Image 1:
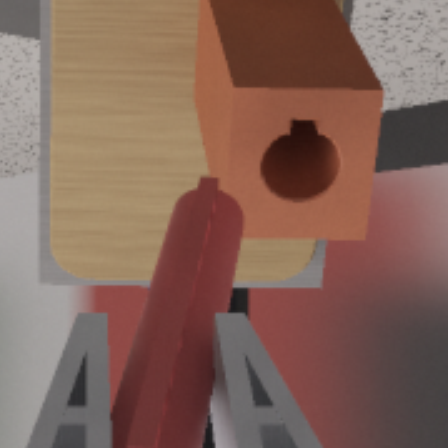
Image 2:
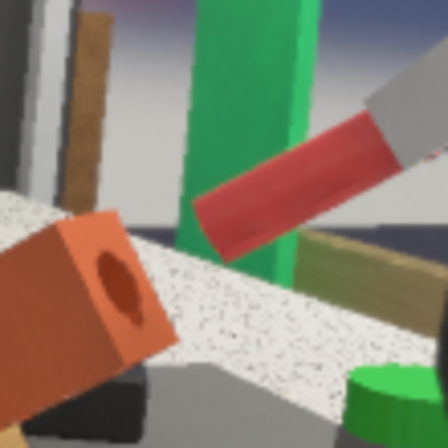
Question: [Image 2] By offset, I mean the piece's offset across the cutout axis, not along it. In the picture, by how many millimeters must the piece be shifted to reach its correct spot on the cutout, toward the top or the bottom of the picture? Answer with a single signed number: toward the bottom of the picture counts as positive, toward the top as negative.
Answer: +1.3 mm

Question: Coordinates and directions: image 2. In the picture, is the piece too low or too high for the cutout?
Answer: It's too high in the picture.

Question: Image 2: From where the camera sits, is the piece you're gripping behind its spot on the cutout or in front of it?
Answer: Behind

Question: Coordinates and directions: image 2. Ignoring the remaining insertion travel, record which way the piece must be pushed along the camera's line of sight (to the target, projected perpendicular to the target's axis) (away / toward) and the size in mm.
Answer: Toward, 16.7 mm

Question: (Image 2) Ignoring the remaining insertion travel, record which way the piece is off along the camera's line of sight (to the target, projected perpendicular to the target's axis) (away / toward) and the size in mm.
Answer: Away, 16.7 mm

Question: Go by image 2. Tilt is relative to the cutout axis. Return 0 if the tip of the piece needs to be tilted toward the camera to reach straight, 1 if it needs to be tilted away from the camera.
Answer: 1

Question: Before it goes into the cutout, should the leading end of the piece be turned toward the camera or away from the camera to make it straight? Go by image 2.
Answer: away
